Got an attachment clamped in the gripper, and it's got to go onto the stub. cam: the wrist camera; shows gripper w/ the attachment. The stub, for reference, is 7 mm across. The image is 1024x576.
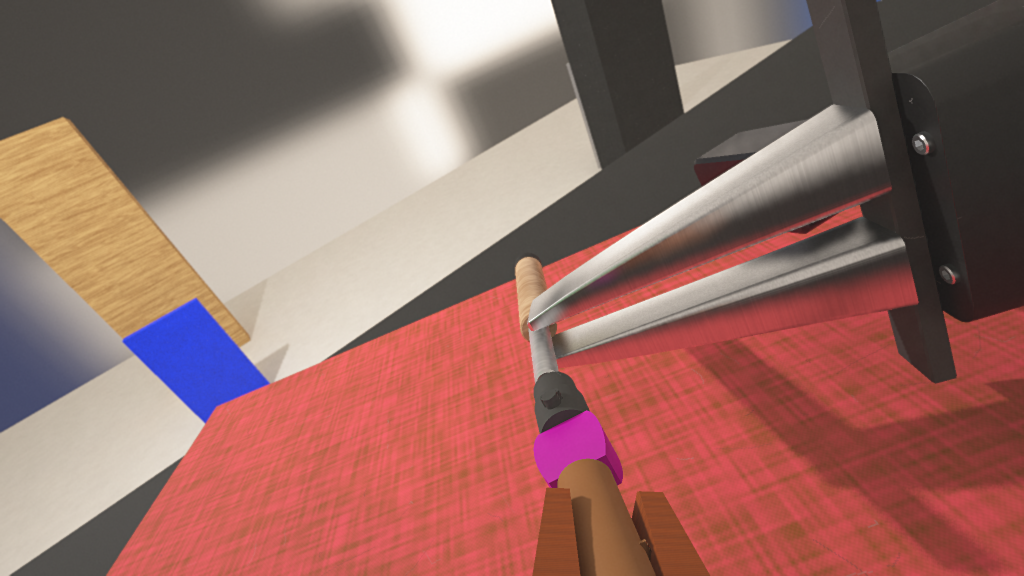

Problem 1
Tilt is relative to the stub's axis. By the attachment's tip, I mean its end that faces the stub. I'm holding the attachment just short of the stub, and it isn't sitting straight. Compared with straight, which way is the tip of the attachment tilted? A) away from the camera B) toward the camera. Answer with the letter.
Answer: A
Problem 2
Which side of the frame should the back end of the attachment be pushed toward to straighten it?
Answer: Left
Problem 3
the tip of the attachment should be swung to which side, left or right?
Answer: right
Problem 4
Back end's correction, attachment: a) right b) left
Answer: b
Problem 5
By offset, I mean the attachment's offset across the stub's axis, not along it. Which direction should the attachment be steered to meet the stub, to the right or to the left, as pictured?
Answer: It should be steered to the left.
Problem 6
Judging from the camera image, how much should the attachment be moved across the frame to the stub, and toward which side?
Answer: 1.3 mm toward the left
